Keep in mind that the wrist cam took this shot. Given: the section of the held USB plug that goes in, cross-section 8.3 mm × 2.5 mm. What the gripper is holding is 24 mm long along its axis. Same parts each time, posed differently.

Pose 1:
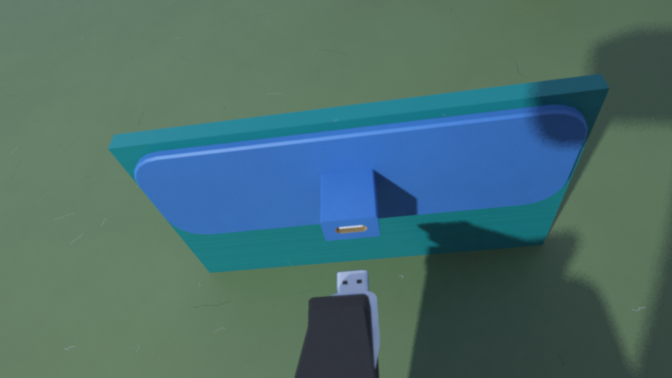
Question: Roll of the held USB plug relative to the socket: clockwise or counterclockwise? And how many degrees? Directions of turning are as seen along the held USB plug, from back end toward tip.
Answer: 0.0°

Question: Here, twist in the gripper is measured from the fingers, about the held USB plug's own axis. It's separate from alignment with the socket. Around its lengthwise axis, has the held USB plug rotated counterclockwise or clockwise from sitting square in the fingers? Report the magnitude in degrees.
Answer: 0.0°

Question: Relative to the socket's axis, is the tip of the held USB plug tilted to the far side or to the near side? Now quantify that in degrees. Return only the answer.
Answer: 0.0°

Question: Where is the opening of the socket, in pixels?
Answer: (350, 229)

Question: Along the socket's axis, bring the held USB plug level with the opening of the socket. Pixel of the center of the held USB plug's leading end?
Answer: (350, 229)

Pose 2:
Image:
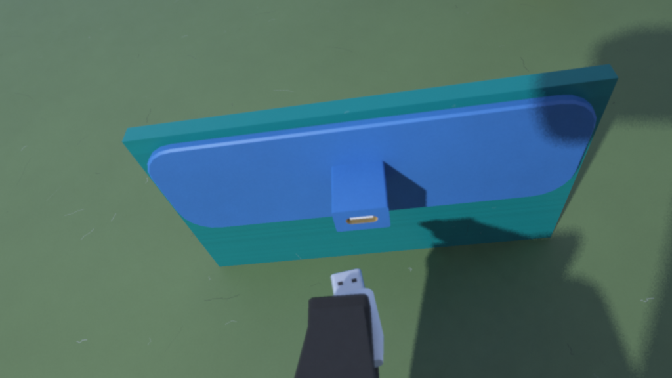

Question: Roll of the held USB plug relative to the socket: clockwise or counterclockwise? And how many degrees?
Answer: 0.4° clockwise

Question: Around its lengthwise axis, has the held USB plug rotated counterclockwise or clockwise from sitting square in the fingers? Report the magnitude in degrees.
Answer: 0.1° clockwise

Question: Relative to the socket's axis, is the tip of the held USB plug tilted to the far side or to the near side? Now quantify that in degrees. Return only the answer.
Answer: 2.3° to the far side

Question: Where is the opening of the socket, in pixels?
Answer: (361, 220)

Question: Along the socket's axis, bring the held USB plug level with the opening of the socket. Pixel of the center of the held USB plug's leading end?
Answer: (344, 222)

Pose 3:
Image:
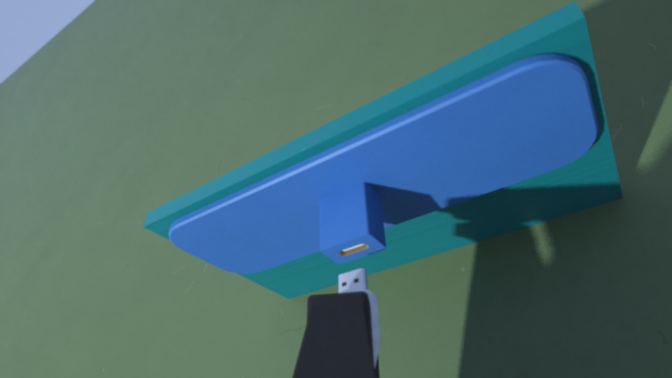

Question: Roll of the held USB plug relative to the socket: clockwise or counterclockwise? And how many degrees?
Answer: 0.8° clockwise

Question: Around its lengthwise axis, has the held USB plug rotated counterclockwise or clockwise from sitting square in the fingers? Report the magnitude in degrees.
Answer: 23.7° counterclockwise

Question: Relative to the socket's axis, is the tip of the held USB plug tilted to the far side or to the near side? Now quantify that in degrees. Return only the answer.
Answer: 1.9° to the far side

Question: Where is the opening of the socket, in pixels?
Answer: (353, 250)

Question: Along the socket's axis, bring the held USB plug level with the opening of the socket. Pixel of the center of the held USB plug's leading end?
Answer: (350, 247)

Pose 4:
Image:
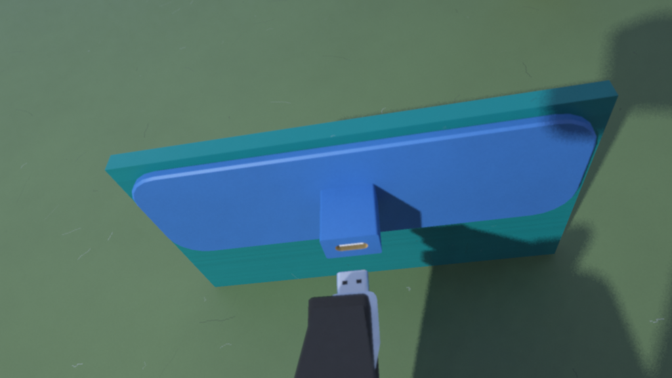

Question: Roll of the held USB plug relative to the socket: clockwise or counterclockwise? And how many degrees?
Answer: 0.0°

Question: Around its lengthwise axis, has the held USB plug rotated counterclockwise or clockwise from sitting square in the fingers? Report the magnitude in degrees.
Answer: 2.2° counterclockwise

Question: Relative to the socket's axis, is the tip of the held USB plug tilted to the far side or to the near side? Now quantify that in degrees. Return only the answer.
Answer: 0.1° to the far side

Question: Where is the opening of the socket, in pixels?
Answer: (351, 246)

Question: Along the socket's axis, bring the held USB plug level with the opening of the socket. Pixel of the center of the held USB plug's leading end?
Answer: (351, 246)

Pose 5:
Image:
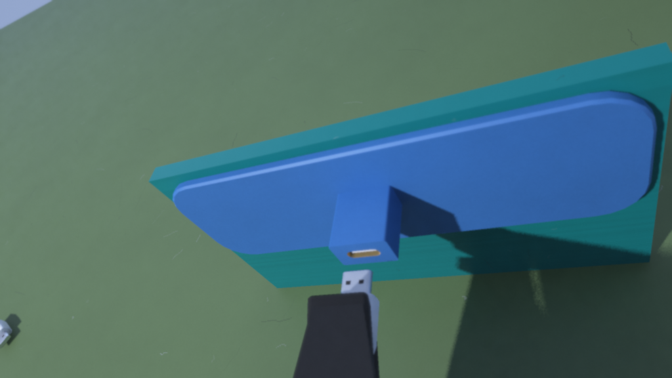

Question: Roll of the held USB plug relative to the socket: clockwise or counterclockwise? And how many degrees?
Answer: 0.8° counterclockwise

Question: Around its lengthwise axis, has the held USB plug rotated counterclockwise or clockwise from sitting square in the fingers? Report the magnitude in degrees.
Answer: 17.8° counterclockwise

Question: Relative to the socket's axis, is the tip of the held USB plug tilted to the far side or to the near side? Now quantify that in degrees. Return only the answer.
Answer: 2.8° to the near side

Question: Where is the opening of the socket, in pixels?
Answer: (363, 253)

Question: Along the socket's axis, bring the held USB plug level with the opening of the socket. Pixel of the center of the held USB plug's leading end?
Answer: (359, 259)

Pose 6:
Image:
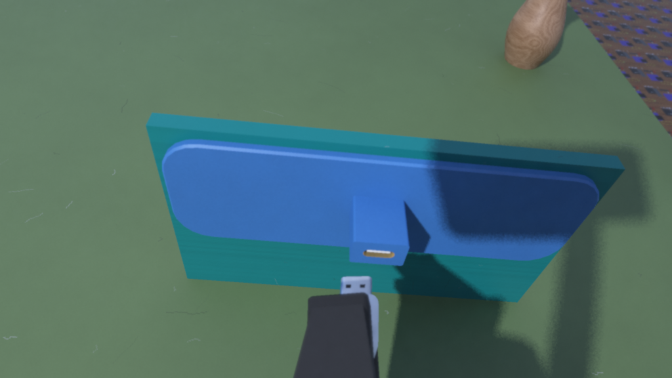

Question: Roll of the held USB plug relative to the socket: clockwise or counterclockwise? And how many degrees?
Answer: 14.5° counterclockwise

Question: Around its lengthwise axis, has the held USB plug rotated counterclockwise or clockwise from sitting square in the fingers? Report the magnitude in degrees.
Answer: 0.5° counterclockwise

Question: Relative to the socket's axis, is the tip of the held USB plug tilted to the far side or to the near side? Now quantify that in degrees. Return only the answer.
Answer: 5.0° to the far side

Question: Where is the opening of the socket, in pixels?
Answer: (378, 254)

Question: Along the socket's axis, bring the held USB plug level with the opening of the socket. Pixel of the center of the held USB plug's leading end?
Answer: (356, 249)

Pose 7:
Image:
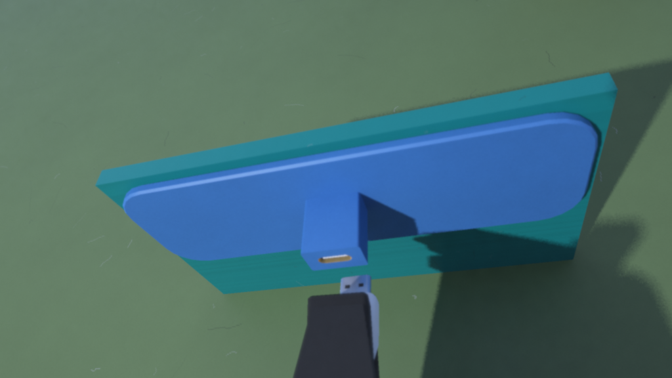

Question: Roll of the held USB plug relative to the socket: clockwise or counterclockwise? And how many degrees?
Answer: 1.3° counterclockwise

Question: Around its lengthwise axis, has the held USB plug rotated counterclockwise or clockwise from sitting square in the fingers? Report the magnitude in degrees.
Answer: 9.3° counterclockwise

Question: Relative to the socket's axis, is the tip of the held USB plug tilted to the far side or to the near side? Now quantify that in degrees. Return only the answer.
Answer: 10.1° to the far side

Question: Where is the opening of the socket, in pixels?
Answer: (334, 259)

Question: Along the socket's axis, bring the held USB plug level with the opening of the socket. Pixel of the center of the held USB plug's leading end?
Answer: (356, 267)

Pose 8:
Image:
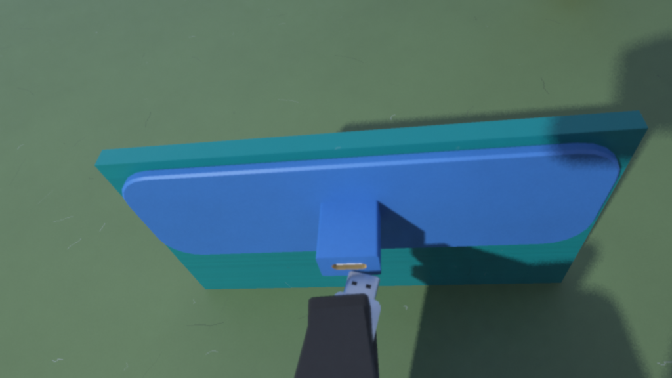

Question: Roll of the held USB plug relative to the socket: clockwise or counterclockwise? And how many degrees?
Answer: 4.0° clockwise

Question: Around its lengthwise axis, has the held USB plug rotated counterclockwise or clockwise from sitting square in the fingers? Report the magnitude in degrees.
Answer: 4.1° clockwise

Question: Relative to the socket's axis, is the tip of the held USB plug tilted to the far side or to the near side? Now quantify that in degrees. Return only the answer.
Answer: 2.0° to the near side

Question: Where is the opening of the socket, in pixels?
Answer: (349, 266)

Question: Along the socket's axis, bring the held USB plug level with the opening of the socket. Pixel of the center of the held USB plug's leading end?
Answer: (364, 271)
